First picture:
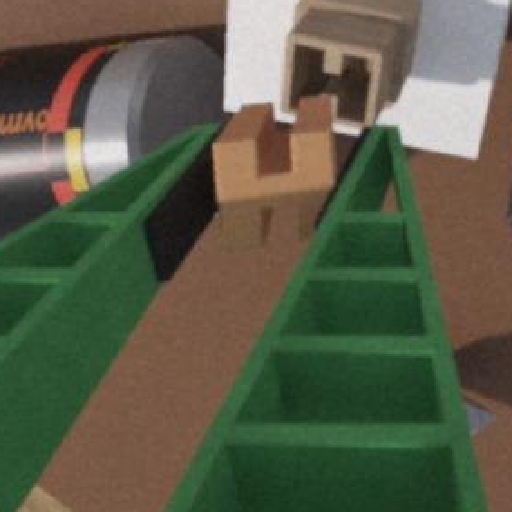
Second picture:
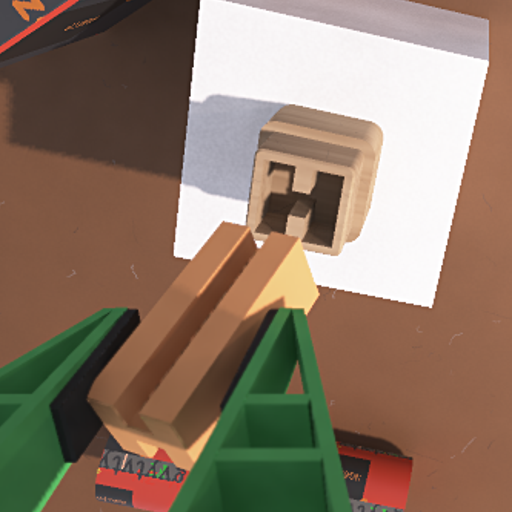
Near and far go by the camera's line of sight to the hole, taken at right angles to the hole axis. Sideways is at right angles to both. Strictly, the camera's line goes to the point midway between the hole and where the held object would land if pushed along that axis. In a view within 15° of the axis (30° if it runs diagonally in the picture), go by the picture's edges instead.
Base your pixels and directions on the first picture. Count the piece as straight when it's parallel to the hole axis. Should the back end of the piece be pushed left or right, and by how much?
Left, 3°
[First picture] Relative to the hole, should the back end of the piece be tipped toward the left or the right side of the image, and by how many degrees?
Toward the left side, 3 degrees
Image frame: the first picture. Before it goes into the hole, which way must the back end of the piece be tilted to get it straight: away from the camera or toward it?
The back end must be tilted 31° away from the camera.
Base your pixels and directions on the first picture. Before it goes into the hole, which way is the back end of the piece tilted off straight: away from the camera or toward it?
The back end is tilted 31° toward the camera.
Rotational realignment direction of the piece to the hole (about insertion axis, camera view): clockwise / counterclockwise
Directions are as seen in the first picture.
clockwise
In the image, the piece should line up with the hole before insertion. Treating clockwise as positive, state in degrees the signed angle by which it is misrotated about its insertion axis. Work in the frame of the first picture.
-13°
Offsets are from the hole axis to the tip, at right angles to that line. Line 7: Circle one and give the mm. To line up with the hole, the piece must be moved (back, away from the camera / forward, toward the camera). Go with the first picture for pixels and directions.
Back, away from the camera, 0.9 mm
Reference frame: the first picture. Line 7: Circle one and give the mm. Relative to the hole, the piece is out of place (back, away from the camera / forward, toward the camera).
Forward, toward the camera, 0.9 mm
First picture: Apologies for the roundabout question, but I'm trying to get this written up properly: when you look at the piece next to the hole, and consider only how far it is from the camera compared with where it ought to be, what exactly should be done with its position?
Move it farther from the camera
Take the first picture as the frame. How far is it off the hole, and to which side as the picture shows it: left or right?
0.9 mm to the left
